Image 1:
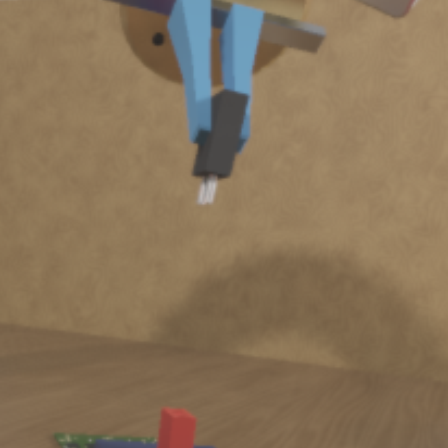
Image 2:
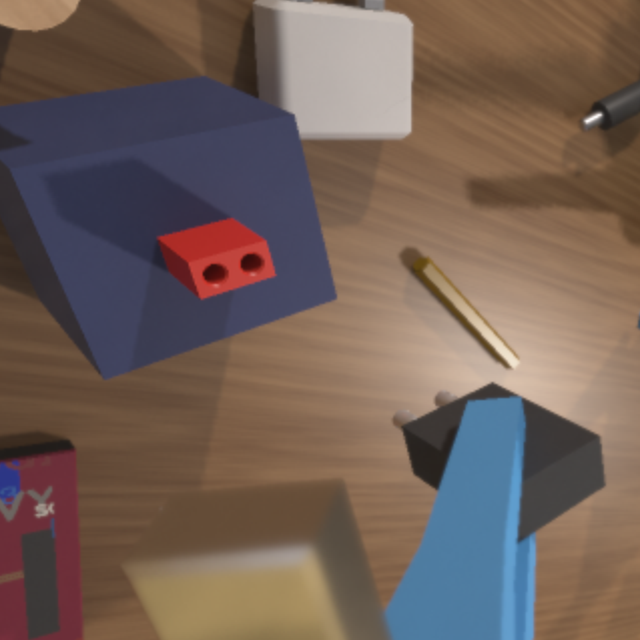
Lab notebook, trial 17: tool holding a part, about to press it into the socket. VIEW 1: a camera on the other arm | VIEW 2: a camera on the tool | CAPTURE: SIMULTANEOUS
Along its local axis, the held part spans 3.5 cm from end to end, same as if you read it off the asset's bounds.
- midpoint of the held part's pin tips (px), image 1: (204, 203)
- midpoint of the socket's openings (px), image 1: (178, 412)
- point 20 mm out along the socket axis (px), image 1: (185, 359)
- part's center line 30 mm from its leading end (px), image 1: (225, 112)
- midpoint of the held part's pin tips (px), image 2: (422, 408)
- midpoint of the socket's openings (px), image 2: (233, 269)
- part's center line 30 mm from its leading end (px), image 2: (536, 475)
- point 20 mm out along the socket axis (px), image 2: (273, 299)
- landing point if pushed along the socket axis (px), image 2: (236, 270)
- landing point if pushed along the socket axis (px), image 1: (178, 413)

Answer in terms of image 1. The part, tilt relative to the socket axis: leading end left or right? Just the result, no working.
left

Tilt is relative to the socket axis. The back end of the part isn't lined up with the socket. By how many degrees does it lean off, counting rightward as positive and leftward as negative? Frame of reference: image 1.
+6°

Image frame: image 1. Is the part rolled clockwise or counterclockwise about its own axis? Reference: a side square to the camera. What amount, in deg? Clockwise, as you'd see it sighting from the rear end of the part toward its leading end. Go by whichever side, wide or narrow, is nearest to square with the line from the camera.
Can't tell exactly from this view: somewhere between 6° clockwise and 26° counterclockwise. A closer look or another angle would help.

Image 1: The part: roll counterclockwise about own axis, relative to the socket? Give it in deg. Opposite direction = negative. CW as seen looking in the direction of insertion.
0

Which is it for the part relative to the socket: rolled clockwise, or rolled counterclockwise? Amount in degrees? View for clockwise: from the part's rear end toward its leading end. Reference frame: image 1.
0°
